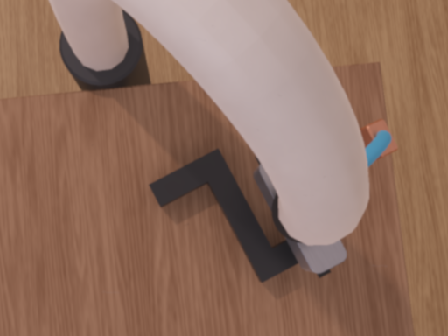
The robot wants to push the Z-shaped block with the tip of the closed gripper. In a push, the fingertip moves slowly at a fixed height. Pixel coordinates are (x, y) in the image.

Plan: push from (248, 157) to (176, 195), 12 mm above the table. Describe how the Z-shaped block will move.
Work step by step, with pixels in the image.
In the image, it goes mostly left.
The center of mass is at (239, 215).
The push's line passes above the center of mass.
Pushing left, above the center of mass, turns it counterclockwise.
Answer: It slides, and turns counterclockwise by about 35° (seen from above).
